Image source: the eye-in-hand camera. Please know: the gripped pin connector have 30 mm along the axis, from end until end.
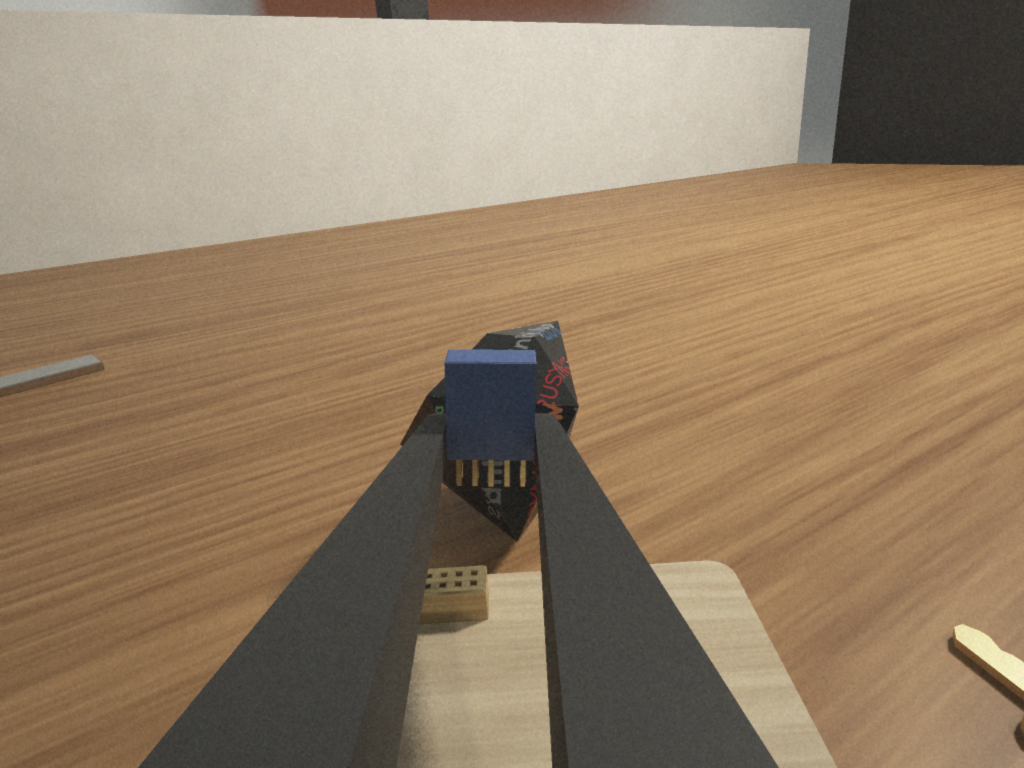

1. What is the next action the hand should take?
Swing the gripped pin connector's top 4° left, pivoting on its tip. Move the gripped pin connector 13.2 mm left and 4.5 mm closer to the camera. Then push it straight in.
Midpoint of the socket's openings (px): (442, 579)
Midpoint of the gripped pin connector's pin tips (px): (491, 480)
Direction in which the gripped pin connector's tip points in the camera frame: [-0.01, 0.93, 0.38]
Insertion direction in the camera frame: [0.06, 0.93, 0.37]
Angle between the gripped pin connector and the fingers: 90°
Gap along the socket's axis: 21.4 mm
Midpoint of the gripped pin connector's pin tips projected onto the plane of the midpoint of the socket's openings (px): (498, 559)
